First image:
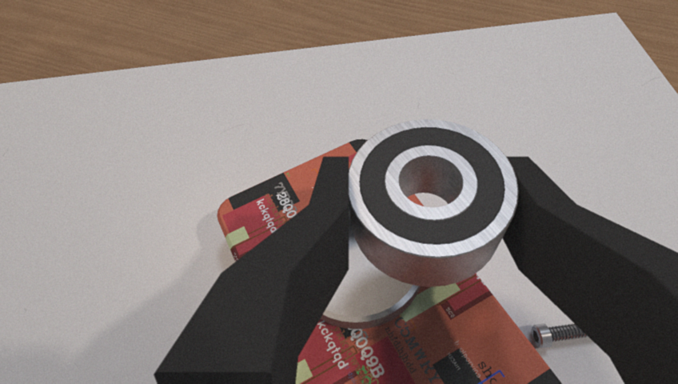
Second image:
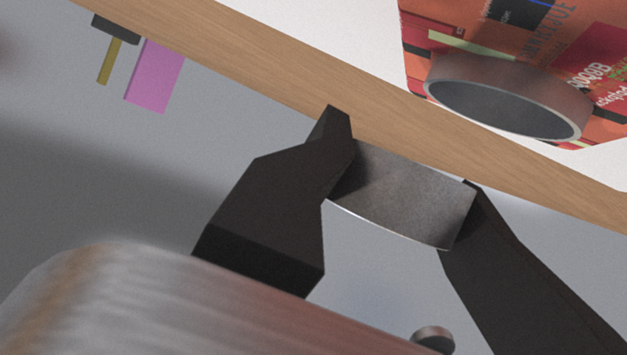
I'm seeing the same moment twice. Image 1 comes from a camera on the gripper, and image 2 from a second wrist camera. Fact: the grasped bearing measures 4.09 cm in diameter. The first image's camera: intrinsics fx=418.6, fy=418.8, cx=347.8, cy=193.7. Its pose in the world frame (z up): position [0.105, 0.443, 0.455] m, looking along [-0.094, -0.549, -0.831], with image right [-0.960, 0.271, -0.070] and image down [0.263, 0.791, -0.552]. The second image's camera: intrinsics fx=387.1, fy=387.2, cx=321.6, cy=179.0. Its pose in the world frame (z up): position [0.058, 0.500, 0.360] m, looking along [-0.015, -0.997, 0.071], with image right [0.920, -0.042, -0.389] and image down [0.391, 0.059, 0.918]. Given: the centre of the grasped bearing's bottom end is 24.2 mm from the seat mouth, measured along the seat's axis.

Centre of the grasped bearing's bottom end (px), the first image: (424, 216)
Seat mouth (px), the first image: (356, 253)
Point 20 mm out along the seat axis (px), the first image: (352, 223)
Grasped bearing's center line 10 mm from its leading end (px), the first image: (428, 196)
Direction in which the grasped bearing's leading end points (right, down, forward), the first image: [0.07, 0.55, 0.83]
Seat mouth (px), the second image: (495, 111)
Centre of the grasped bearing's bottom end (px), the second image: (405, 162)
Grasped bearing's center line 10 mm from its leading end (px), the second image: (390, 195)
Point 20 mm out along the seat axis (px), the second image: (467, 174)
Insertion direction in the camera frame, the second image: [0.39, -0.92, -0.07]
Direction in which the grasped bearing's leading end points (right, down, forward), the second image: [0.39, -0.92, -0.07]
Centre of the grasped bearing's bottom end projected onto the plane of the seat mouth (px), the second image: (440, 82)
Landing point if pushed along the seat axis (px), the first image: (418, 254)

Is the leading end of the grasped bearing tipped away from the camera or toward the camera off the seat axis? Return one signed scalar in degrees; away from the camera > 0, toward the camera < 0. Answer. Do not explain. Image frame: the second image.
0.0

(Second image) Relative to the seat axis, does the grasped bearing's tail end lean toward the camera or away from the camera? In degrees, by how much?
0.0 degrees

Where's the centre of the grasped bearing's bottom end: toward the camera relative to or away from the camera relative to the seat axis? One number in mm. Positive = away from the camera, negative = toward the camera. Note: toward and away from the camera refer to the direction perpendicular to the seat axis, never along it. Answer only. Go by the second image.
-10.7

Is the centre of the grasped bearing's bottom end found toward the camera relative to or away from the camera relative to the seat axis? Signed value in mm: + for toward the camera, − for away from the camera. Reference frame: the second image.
+10.7
